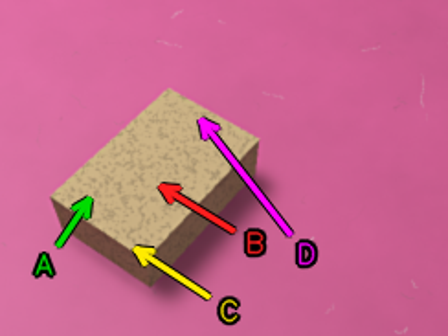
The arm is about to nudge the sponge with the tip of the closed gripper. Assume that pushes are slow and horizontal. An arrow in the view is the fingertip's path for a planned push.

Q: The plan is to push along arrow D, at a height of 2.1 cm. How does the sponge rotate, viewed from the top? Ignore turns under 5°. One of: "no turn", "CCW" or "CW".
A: CCW
